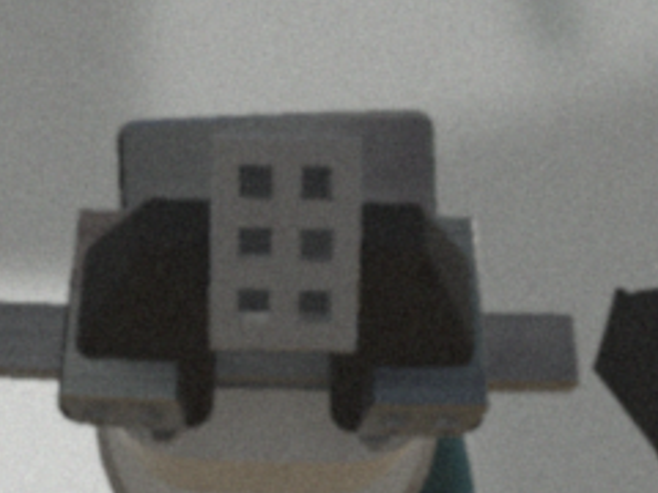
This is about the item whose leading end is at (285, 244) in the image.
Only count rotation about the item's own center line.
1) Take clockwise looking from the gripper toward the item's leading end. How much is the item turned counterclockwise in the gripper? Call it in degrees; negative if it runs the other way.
0
